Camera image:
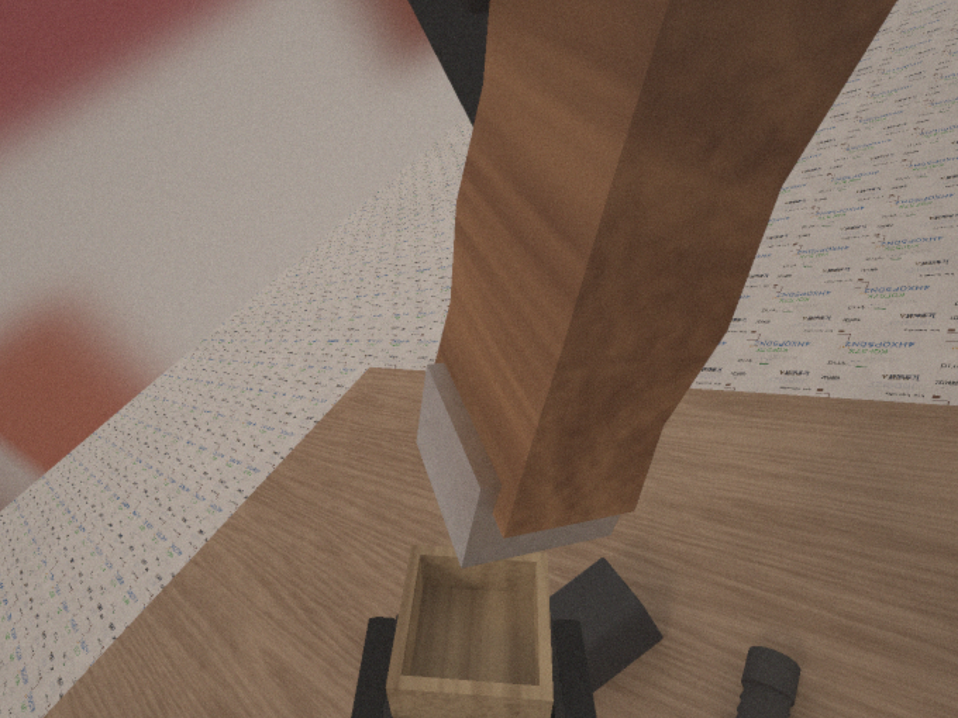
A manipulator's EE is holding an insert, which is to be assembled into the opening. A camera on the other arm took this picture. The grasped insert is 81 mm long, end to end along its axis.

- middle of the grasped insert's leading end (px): [507, 491]
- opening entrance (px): [474, 613]
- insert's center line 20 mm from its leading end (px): [562, 301]
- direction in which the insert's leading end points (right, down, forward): [-0.14, 0.78, 0.60]
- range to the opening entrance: 7.0 cm
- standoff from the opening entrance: 20.8 mm
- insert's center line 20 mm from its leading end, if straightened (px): [515, 298]
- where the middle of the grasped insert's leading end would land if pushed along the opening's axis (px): [501, 613]
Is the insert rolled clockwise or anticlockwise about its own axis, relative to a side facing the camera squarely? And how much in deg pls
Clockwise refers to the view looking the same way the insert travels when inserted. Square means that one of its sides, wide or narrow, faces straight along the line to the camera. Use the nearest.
35 deg anticlockwise
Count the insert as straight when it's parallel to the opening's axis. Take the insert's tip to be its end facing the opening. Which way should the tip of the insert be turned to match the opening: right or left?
Right
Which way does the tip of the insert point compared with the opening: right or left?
Left
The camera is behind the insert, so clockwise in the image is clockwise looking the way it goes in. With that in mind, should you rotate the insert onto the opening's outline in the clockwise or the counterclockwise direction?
Rotate it in the clockwise direction.
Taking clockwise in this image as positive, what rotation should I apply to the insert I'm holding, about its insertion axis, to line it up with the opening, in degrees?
+23°
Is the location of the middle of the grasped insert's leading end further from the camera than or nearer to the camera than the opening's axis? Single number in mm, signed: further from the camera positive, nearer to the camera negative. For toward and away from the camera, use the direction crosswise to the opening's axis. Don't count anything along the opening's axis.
0.2
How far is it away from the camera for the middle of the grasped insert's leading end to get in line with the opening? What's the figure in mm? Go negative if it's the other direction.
-0.2
